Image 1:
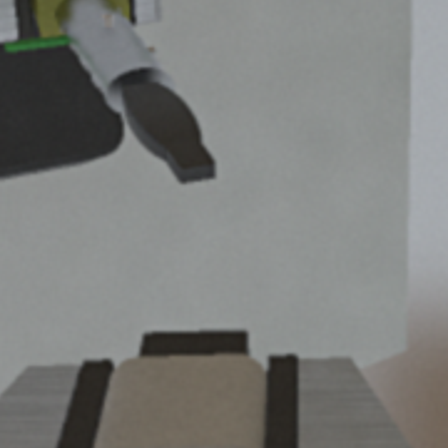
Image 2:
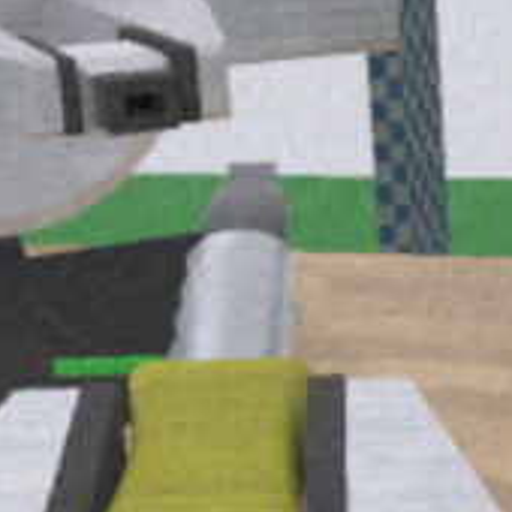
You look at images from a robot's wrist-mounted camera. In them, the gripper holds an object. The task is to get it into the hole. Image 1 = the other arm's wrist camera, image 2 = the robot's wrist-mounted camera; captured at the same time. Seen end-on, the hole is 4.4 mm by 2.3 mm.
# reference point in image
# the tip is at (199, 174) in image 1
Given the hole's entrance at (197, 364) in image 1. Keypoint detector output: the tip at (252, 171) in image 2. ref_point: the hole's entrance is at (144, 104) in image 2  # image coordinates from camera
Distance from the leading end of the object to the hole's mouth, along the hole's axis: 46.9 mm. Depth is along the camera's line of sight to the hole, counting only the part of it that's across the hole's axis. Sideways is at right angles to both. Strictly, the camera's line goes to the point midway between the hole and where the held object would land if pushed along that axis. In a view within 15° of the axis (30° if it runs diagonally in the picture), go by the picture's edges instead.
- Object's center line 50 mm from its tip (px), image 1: (81, 6)
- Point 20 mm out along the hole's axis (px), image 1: (210, 268)
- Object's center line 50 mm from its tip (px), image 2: (222, 426)
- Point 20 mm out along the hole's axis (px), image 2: (194, 128)
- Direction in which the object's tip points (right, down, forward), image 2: [-0.05, -0.47, 0.88]
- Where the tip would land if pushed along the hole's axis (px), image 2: (122, 106)
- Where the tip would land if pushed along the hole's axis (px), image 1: (166, 365)

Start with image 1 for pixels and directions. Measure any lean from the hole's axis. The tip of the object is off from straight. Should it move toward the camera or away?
toward

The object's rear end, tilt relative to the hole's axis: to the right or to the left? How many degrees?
Left, 21°

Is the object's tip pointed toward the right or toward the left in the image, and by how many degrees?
Toward the right, 21°

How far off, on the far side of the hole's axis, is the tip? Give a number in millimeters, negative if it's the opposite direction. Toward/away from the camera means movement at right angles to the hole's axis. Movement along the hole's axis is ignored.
0.5

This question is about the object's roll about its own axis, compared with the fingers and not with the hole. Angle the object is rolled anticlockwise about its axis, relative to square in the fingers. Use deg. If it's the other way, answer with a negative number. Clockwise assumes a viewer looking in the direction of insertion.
0

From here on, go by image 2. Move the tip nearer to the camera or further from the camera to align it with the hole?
Further

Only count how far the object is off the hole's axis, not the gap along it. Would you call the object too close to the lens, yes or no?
Yes
